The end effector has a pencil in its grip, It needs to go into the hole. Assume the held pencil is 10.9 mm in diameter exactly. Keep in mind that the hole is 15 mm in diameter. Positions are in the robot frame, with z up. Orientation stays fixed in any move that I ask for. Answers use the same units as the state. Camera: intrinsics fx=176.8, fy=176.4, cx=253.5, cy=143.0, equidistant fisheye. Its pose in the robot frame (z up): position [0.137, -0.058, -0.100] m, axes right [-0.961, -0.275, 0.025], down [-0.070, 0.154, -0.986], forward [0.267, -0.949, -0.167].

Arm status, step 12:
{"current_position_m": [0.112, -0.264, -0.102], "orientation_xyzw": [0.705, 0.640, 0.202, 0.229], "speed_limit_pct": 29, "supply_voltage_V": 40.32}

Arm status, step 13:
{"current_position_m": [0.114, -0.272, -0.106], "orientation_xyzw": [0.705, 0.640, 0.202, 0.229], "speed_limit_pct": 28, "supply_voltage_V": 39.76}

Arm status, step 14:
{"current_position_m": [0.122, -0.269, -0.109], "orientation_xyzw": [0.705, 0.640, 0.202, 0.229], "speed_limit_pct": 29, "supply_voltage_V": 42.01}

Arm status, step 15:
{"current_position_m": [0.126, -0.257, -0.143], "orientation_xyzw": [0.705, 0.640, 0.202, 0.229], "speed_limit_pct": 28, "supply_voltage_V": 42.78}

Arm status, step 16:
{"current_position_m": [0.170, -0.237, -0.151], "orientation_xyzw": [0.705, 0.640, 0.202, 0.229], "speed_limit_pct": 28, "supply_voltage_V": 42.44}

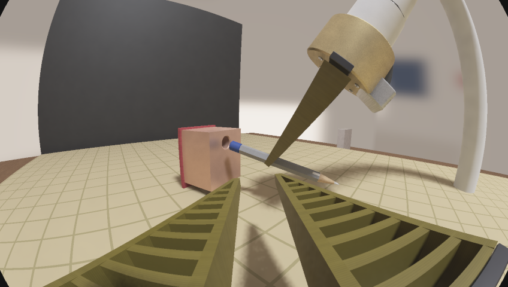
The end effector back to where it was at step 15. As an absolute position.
[0.126, -0.257, -0.143]
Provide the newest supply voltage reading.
42.44 V
